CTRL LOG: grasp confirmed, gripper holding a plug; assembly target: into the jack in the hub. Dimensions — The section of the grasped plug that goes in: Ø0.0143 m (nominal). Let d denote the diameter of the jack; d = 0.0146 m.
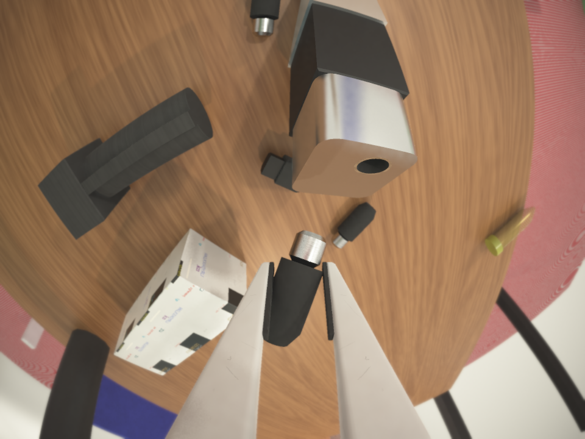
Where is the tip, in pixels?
(313, 234)

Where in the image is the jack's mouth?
(372, 166)

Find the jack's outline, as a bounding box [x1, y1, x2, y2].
[356, 158, 389, 173]

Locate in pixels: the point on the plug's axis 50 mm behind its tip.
(274, 339)

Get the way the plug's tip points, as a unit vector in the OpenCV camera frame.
[0.34, -0.93, 0.16]

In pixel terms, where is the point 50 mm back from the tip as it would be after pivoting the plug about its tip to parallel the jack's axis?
(313, 348)

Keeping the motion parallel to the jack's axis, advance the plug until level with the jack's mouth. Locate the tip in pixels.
(312, 177)

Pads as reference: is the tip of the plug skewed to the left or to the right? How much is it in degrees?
right, 20°

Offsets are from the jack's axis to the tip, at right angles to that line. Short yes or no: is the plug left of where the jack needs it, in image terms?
Yes

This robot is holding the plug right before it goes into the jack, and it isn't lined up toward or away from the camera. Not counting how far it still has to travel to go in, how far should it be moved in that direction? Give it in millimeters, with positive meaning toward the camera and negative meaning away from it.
+7.3 mm

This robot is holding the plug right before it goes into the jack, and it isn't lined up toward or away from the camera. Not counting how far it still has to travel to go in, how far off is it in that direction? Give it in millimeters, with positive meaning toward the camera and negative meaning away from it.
-7.3 mm

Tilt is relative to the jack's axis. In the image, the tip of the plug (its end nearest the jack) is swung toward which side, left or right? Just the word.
right

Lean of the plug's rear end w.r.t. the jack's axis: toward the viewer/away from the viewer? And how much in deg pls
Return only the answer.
away, 2°

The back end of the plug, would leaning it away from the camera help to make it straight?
No
